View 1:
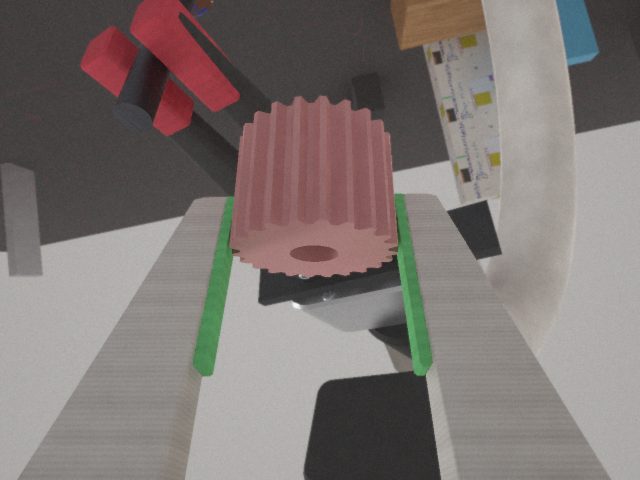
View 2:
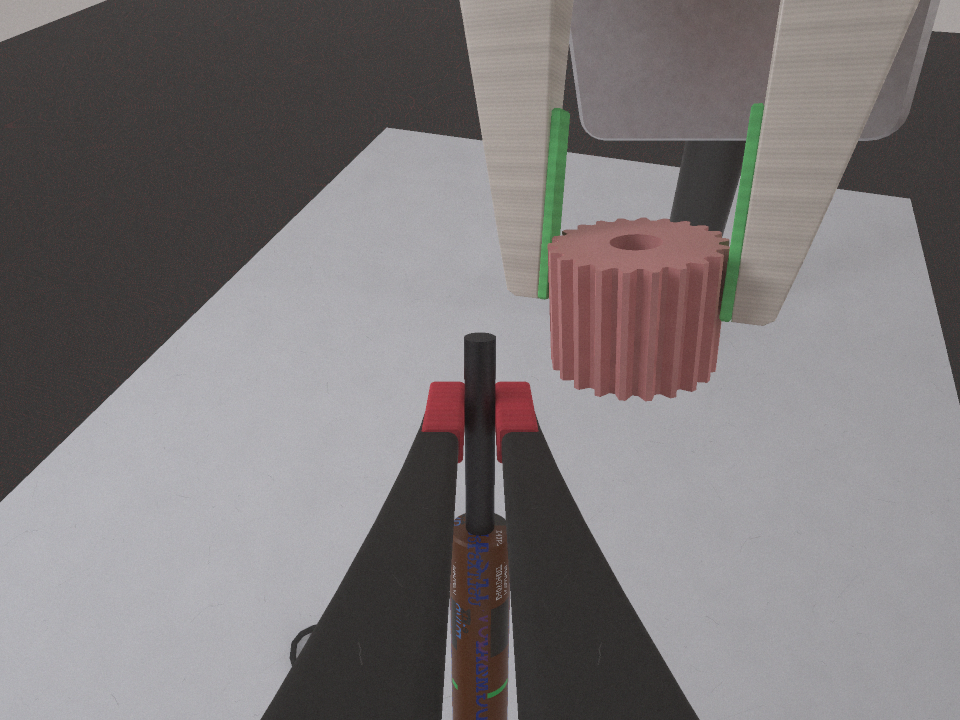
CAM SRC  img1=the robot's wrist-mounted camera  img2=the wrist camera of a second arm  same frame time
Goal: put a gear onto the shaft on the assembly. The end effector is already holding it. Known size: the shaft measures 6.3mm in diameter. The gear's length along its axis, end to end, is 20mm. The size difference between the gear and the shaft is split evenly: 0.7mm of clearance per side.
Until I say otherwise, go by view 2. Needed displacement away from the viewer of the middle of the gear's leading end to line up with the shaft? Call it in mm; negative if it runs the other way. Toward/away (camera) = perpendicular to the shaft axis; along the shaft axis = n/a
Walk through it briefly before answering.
View 2: leading end at [631, 358], shaft at [479, 337]
View 1: leading end at [315, 149], shaft at [132, 118]
Let g be the gap along the axis, d the offset away from view 2's camera, and s the offset to the right in view 2
s ≈ 26.9 mm
In view 2 it looks -3.5 mm out along the axis: 0.95 g + 0.3 d - 0.04 s = -3.5
In view 1 it looks 27.8 mm across the axis (right is positive): -0.85 d + 0.53 s = 27.8
Solving: g = 2.5 mm, d = -15.9 mm
Answer: 15.9

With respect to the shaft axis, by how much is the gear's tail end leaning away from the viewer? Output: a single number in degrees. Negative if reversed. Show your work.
If it were straight, the gear would be seen about 71° from end-on
It's seen about 62° from end-on
Its tail end leans 71 - 62 = 9° toward the viewer, so its leading end points away from the viewer
Answer: -9

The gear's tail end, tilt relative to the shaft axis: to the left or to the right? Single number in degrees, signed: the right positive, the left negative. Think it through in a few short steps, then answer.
Leading end at [631, 358]
10 mm back along its center line: [633, 302]
If it were straight, that would be at [636, 299]
The difference has a component of 4.2 px to the left
At about 6.5 px/mm, that's 4.2 / 6.5 = 0.6 mm
Its tail end leans asin(0.6 / 10) = 3° that way, so its leading end points to the right
Answer: -3
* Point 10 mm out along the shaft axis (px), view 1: [115, 162]
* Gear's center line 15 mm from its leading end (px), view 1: [314, 226]
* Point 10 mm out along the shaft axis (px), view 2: [479, 286]
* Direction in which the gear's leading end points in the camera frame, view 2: [0.08, 0.88, 0.47]
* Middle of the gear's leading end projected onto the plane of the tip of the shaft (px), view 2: [630, 372]
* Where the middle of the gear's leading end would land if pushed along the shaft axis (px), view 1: [315, 139]

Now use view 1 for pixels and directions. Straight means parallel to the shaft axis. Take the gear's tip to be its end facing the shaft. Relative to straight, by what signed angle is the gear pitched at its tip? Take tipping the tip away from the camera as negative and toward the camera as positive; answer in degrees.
+9°

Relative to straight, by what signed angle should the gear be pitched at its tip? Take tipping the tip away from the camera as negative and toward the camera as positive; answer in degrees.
-9°
